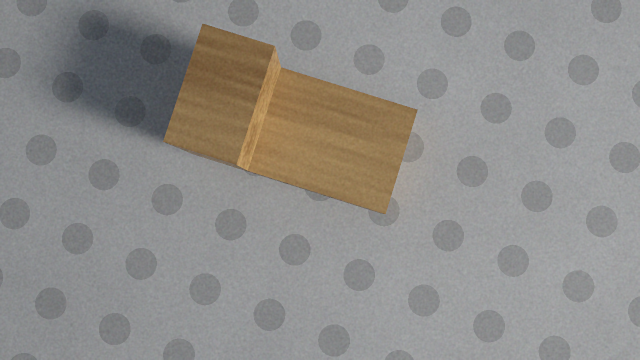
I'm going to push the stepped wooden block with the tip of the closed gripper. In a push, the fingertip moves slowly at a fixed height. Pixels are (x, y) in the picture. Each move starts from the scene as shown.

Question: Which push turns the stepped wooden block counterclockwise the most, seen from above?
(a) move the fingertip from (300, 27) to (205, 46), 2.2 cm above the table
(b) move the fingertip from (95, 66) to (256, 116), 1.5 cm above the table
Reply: (a)
